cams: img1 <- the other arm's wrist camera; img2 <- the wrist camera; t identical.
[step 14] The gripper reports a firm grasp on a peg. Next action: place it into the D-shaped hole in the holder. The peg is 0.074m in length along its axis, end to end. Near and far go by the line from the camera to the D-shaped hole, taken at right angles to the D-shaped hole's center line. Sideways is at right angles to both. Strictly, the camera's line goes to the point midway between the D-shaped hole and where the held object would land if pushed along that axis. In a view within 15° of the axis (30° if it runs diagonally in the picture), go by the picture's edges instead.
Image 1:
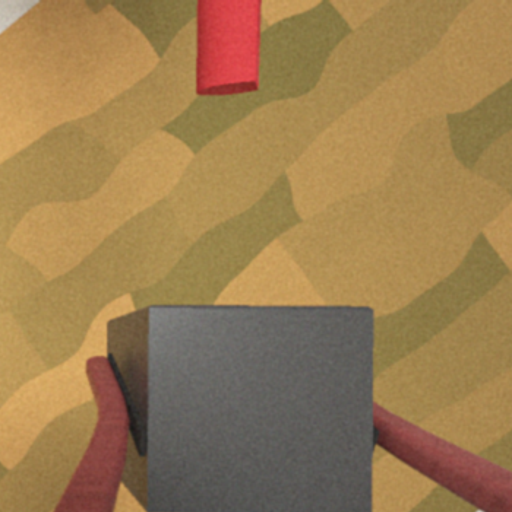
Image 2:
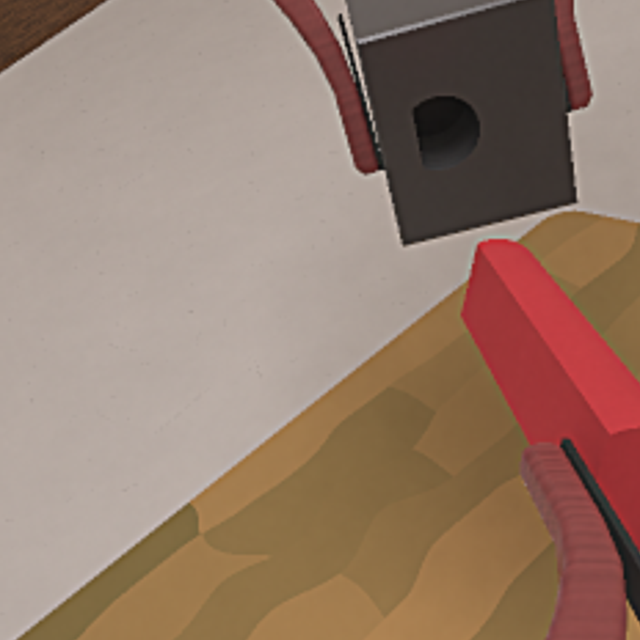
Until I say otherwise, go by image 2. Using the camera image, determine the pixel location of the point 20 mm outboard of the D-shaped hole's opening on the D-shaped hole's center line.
(456, 180)
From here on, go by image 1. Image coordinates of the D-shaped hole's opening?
(247, 314)
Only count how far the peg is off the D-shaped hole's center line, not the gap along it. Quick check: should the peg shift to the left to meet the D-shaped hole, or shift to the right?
It should shift to the right.
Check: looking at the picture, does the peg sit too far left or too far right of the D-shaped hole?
Too far left
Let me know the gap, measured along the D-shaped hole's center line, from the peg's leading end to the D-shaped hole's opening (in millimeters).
48.3 mm
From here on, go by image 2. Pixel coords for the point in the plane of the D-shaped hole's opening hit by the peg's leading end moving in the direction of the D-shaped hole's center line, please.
(450, 155)
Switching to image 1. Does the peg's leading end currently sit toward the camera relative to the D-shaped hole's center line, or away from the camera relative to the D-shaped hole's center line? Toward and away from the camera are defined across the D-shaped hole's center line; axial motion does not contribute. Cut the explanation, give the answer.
Away
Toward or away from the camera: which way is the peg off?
Away from the camera
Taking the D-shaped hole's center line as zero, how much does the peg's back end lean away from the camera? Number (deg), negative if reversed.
-14.0
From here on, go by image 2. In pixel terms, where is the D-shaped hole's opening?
(440, 133)
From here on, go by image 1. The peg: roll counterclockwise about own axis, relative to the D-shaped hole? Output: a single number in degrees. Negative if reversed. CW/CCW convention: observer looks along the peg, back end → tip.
-23.8
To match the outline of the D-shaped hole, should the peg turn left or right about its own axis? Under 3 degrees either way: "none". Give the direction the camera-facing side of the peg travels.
Right
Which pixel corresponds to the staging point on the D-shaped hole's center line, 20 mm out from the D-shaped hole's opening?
(248, 216)
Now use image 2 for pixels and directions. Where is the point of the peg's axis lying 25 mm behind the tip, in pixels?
(529, 335)
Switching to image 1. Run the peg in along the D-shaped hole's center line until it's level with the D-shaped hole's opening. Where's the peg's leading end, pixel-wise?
(232, 315)
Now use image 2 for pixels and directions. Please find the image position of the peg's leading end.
(494, 283)
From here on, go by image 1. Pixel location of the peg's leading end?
(234, 88)
